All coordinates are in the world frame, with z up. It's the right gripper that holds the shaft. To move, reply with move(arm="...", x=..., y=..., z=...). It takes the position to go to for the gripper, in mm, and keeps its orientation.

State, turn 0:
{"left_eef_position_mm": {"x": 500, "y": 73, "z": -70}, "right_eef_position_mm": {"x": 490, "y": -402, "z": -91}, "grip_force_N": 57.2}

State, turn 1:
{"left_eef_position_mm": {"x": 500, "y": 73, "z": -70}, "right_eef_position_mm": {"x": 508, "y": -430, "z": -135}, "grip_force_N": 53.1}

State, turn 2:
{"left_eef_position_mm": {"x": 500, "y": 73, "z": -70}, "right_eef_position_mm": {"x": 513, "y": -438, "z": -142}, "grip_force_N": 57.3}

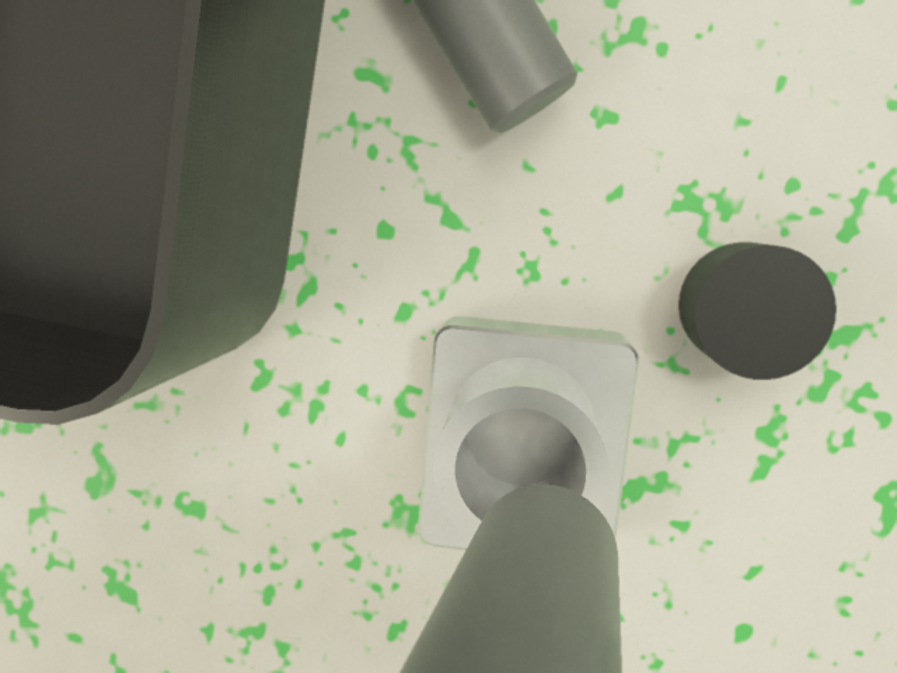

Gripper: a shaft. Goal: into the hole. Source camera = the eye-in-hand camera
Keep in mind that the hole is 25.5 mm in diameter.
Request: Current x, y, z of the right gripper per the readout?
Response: {"x": 513, "y": -438, "z": -142}
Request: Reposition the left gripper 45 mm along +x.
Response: move(arm="left", x=545, y=73, z=-70)
